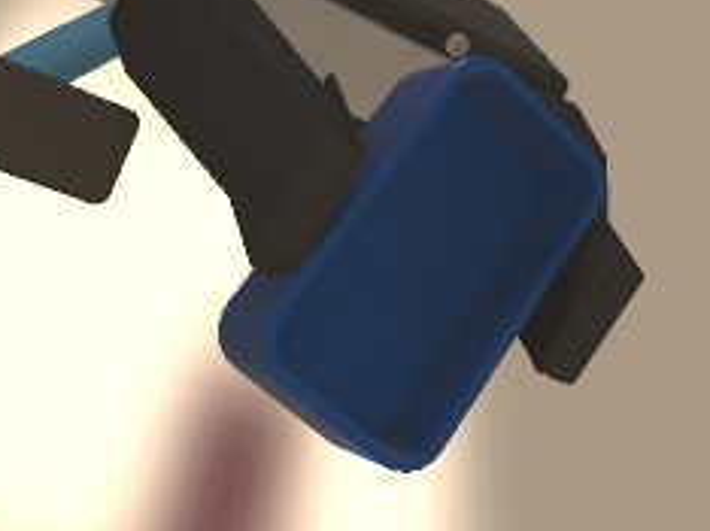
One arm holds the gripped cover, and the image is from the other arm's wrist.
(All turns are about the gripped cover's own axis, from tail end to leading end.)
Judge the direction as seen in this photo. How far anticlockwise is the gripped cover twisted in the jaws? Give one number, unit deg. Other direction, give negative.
-18

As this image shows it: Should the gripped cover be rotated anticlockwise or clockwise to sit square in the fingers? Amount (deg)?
18° anticlockwise

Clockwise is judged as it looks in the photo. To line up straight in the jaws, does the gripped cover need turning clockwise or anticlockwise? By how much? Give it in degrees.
18° anticlockwise
